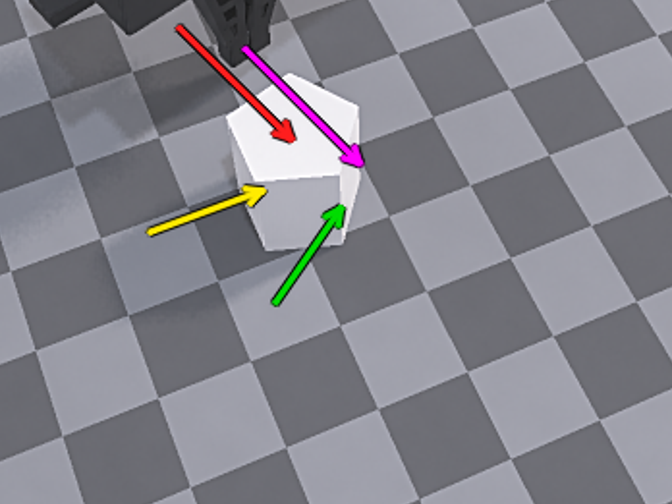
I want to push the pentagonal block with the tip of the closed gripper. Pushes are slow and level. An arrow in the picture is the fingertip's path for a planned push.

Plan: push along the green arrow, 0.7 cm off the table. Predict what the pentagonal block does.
It slides, and turns counterclockwise by about 35° (seen from above).
